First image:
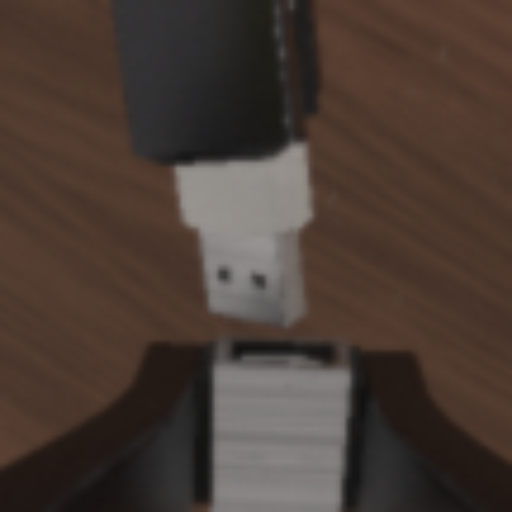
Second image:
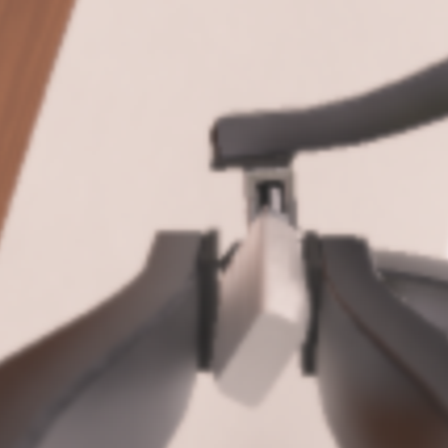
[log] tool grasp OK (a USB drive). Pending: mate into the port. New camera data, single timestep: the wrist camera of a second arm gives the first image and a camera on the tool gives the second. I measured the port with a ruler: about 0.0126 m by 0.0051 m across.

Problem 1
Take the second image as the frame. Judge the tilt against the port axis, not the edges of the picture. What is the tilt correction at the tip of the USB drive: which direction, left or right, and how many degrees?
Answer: Left, 2°
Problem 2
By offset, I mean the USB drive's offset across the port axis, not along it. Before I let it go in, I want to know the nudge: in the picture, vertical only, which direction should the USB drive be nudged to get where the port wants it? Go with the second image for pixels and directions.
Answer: Up
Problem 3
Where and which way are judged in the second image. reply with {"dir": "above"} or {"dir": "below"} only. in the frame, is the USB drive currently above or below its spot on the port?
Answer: {"dir": "below"}
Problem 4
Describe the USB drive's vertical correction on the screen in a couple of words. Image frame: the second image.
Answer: Move it up
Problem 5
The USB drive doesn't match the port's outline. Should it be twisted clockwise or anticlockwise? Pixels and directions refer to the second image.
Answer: anticlockwise
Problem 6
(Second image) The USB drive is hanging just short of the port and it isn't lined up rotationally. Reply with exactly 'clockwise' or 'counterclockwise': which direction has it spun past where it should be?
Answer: clockwise
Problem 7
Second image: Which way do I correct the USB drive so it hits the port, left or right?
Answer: right
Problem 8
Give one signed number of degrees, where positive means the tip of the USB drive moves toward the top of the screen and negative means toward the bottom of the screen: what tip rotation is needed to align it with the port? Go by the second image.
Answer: -8
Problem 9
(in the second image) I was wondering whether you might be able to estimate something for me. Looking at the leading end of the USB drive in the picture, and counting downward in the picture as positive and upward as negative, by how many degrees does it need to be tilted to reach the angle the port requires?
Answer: +8°
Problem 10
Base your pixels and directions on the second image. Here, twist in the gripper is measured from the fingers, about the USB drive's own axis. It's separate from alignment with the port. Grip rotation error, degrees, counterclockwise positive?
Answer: -28°
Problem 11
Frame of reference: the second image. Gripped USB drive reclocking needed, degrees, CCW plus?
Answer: +28°
